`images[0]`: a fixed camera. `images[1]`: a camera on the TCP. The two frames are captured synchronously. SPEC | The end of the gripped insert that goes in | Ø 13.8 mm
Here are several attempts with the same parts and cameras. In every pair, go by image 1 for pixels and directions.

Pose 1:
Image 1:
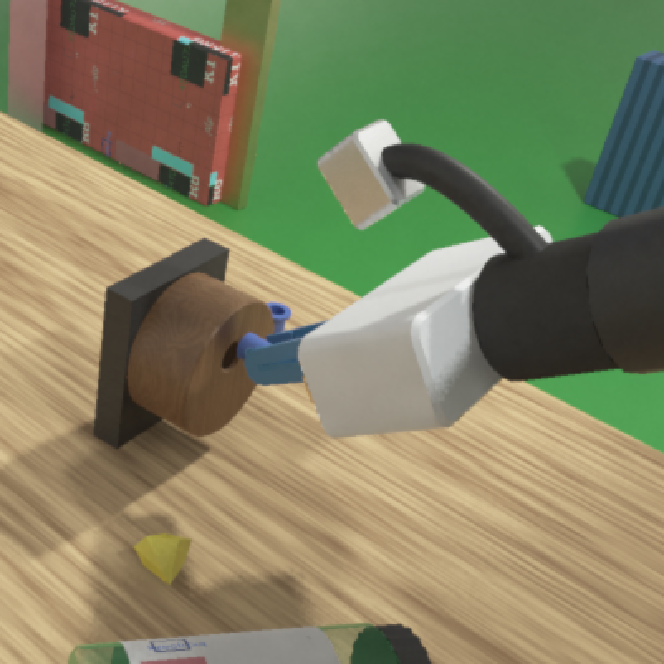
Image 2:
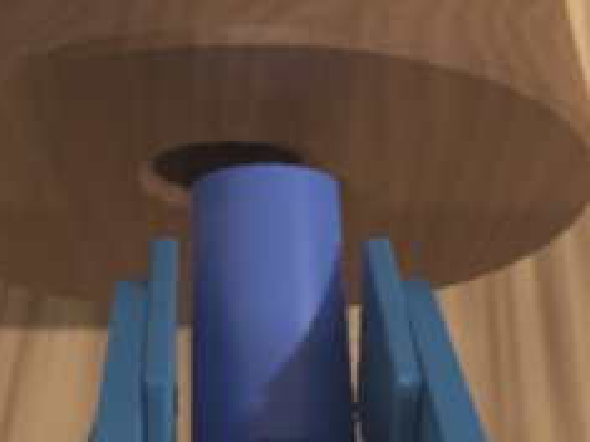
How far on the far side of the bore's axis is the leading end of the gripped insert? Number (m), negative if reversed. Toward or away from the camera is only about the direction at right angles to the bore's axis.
-0.002
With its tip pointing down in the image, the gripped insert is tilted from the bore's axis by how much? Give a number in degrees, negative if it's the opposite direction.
-3
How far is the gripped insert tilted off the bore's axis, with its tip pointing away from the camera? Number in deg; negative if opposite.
-2
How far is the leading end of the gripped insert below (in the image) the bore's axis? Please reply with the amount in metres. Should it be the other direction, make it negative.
-0.008
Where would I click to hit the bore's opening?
(232,356)
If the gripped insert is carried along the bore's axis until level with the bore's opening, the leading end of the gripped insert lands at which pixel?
(238,341)

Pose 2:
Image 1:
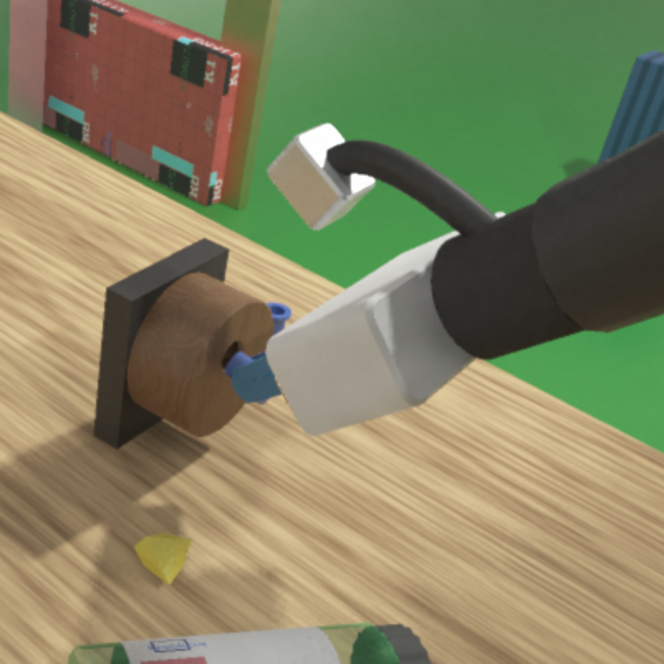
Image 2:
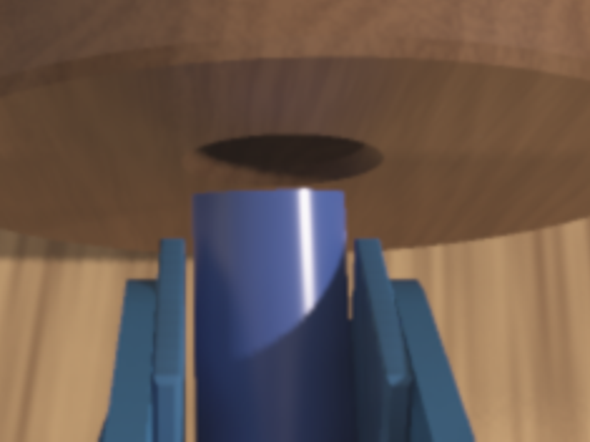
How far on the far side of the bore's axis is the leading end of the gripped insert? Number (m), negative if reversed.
0.000
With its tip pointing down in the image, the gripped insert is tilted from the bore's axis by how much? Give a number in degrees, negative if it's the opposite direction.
-8
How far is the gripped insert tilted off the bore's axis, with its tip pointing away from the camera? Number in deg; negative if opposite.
-6
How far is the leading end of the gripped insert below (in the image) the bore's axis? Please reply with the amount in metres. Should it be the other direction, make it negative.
0.003
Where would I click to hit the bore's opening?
(232,356)
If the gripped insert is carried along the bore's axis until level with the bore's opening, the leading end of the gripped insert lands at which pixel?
(230,361)

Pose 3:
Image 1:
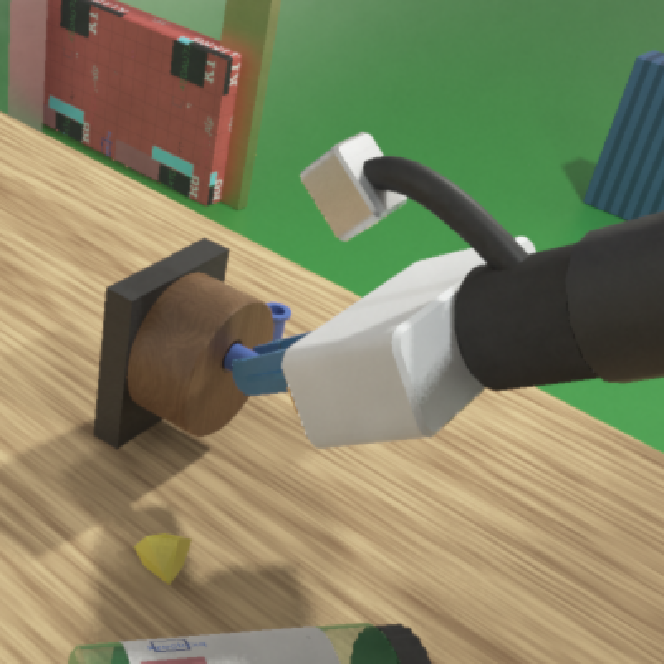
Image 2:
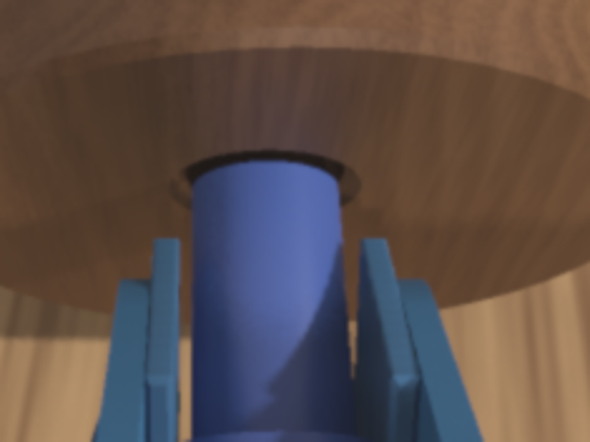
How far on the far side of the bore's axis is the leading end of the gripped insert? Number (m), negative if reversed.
0.000
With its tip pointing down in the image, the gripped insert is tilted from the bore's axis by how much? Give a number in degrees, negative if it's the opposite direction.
0
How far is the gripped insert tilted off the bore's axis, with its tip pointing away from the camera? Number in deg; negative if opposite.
0
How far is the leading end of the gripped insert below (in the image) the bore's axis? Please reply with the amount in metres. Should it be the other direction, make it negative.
0.000
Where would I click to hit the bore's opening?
(232,356)
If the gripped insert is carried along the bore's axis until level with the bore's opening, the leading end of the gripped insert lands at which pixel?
(232,356)

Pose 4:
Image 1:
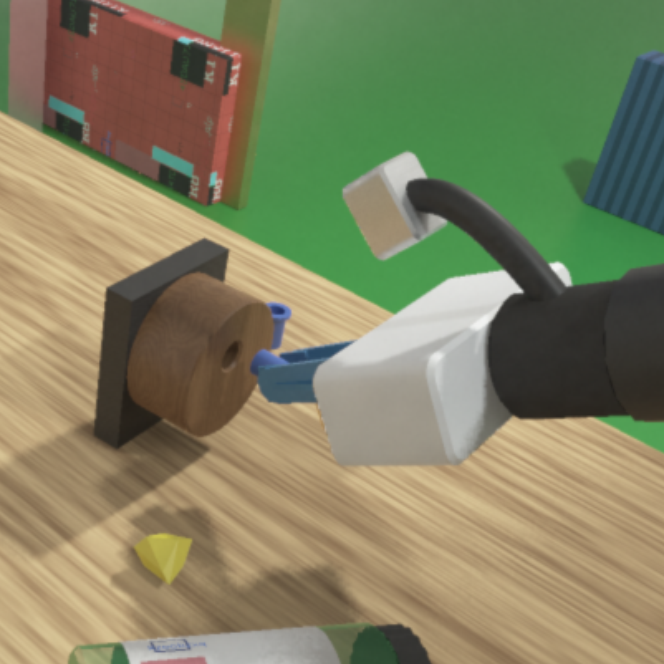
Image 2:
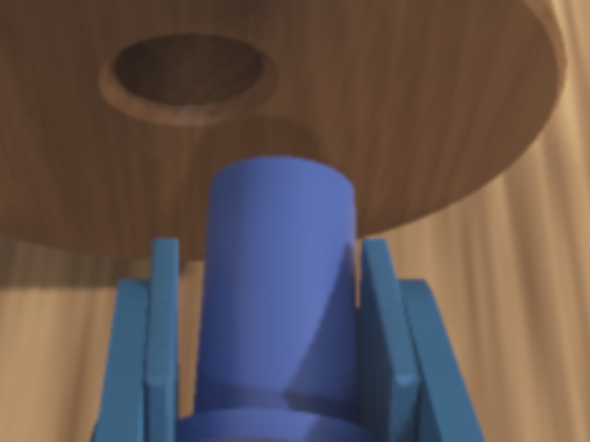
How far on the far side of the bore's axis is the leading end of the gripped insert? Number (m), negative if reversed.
0.008
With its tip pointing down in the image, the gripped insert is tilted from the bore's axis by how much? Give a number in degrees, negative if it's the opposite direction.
-2
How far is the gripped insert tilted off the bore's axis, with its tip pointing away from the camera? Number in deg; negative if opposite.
6
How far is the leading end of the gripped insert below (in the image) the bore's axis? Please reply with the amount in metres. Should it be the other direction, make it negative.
-0.003
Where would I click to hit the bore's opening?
(232,356)
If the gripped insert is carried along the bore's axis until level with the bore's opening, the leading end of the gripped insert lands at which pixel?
(241,353)
